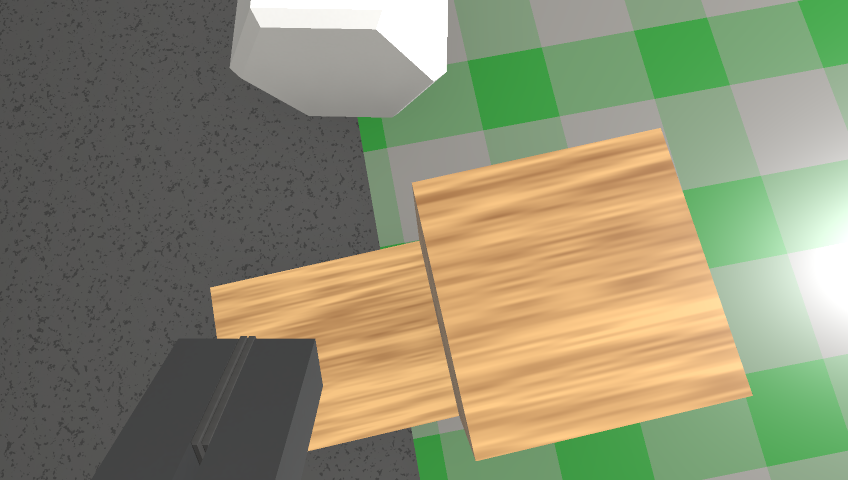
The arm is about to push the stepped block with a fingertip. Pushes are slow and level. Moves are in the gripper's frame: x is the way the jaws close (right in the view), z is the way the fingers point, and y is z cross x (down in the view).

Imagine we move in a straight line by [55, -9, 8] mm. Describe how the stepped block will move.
It slides along with almost no turn.

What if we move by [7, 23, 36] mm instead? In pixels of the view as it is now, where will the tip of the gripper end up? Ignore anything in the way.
[334, 325]

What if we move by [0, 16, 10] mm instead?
[281, 378]

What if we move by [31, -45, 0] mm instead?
[406, 131]
